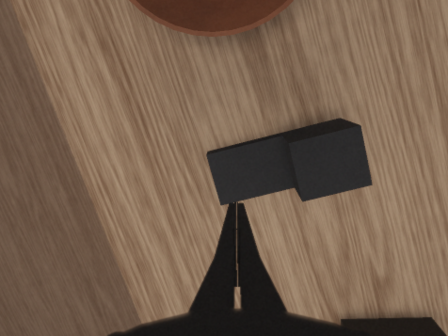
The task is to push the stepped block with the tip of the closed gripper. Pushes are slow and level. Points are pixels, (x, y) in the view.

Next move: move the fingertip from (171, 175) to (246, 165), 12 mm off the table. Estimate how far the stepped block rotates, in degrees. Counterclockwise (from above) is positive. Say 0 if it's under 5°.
0
